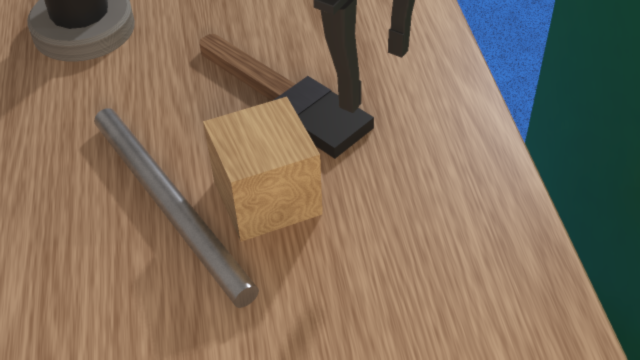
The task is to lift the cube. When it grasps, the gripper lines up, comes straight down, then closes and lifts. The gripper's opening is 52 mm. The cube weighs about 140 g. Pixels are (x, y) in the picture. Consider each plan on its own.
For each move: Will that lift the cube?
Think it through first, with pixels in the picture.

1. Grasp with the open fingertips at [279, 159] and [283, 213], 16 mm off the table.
Way in: a finger hits the cube at [267, 113].
Answer: No

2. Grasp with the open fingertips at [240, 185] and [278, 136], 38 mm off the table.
Way in: a finger hits the cube at [242, 166].
Answer: No
